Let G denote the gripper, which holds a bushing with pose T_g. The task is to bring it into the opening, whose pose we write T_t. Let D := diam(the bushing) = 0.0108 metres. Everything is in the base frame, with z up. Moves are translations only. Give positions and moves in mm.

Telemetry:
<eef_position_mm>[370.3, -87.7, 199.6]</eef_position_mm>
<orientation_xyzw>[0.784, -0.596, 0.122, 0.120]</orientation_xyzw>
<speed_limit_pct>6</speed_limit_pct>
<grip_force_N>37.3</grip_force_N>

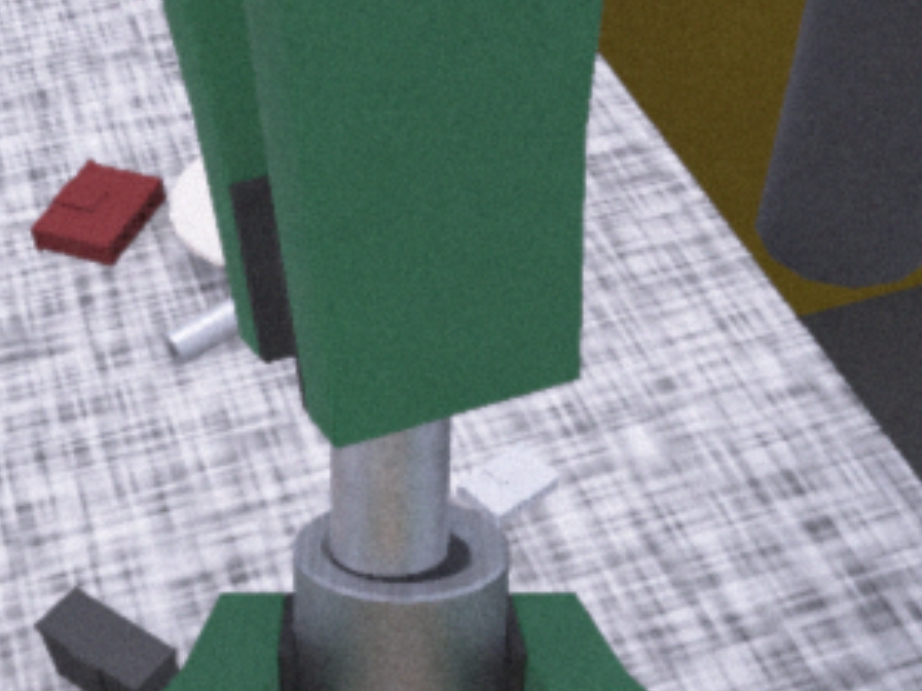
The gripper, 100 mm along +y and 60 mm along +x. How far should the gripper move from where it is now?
[60.0, 100.0, 0.0]

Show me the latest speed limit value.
6%
